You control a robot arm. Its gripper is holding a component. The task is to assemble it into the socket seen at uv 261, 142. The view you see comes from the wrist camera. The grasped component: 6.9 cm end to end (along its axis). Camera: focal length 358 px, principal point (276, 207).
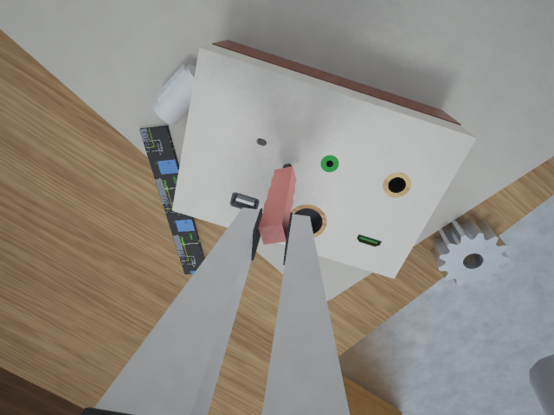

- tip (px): (287, 165)
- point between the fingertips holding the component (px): (275, 224)
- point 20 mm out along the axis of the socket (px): (255, 154)
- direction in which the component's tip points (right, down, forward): [0.11, -0.47, 0.88]
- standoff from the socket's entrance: 2.1 mm
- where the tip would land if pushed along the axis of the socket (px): (287, 164)
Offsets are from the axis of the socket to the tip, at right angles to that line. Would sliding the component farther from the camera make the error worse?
Yes
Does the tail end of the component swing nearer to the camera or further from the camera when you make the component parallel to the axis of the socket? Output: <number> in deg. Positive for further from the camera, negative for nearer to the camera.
0
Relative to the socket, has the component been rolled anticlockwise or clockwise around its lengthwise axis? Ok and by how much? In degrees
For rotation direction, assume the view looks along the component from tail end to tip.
anticlockwise, 30°
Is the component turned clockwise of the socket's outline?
No.
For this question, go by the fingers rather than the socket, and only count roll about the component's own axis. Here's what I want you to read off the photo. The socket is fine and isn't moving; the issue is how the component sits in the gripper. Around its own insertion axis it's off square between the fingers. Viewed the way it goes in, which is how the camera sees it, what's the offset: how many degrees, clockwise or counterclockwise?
19 degrees counterclockwise
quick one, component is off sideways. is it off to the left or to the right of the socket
to the right
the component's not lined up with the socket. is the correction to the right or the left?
to the left
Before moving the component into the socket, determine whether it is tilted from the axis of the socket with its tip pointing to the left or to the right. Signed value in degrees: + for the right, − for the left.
0
